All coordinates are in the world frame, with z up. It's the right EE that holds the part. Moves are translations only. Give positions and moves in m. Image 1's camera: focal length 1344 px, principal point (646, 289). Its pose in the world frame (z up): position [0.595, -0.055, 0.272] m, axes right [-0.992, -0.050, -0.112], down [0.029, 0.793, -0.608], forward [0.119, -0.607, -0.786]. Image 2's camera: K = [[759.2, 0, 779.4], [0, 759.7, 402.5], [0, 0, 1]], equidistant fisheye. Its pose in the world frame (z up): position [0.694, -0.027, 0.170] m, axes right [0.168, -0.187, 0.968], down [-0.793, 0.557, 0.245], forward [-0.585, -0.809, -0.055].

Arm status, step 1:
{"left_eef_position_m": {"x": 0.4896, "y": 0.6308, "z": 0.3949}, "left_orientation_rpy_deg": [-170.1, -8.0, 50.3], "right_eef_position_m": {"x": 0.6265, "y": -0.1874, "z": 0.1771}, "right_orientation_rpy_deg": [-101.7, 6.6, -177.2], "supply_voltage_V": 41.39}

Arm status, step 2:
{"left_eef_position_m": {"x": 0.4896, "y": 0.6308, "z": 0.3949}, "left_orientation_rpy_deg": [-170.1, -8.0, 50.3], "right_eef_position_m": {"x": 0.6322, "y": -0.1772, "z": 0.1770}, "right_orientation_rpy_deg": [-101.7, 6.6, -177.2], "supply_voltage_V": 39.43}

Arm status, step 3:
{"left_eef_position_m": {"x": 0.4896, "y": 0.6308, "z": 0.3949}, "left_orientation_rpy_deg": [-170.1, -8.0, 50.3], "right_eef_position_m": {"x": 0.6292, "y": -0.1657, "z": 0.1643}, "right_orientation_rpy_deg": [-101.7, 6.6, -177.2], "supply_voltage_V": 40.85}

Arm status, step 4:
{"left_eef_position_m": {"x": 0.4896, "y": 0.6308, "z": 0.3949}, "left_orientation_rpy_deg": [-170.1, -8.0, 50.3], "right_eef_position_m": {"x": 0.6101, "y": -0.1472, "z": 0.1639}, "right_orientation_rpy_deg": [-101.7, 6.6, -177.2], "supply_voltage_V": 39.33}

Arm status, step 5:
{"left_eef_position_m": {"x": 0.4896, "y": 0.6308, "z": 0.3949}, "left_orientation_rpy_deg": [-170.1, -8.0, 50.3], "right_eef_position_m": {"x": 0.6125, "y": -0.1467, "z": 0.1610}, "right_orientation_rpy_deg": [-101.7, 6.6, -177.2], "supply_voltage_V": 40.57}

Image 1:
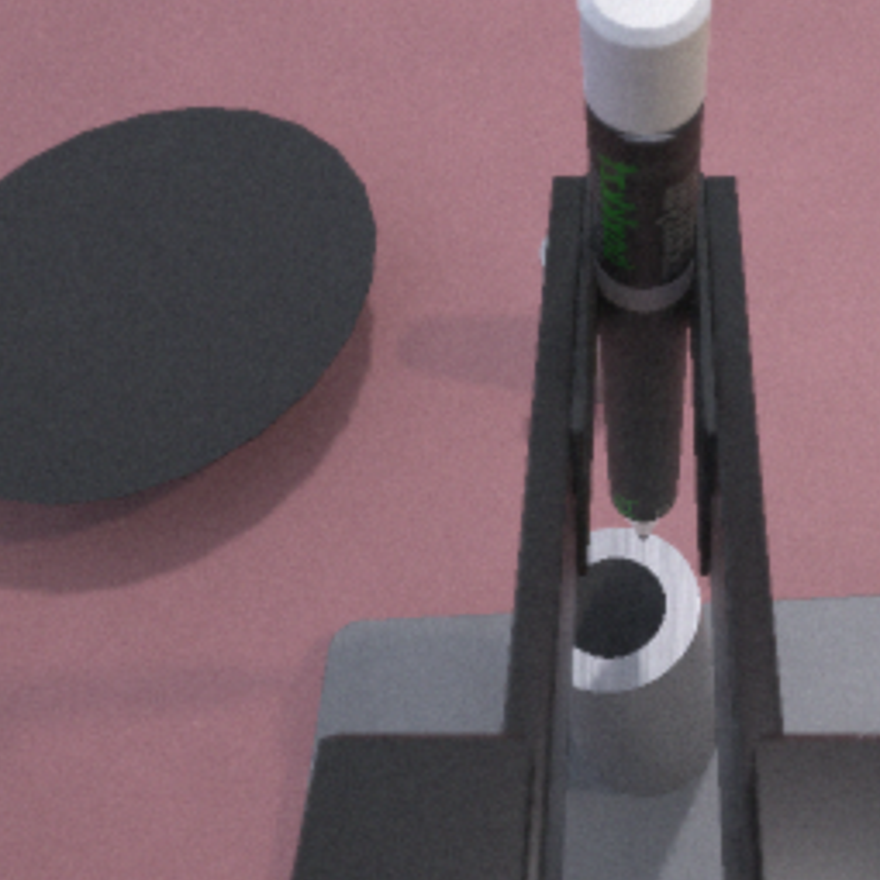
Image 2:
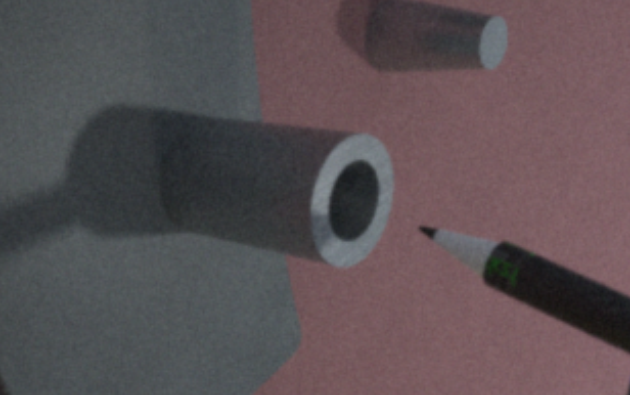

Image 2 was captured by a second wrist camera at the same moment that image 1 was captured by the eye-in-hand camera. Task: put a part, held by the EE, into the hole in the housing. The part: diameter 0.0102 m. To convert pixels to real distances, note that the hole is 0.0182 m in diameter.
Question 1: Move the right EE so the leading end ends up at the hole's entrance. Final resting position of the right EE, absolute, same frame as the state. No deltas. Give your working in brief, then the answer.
Now at {"x": 0.6125, "y": -0.1467, "z": 0.1610}
Move by {"x": 0.0065, "y": 0.0057, "z": -0.0138}
x: 0.6125 + 0.0065 = 0.6190
y: -0.1467 + 0.0057 = -0.1410
z: 0.1610 - 0.0138 = 0.1472
Final answer: {"x": 0.6190, "y": -0.1410, "z": 0.1472}
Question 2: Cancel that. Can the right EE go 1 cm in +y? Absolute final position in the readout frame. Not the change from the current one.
{"x": 0.6125, "y": -0.1367, "z": 0.1610}
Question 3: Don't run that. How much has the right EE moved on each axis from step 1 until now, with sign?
{"x": -0.0140, "y": 0.0407, "z": -0.0161}
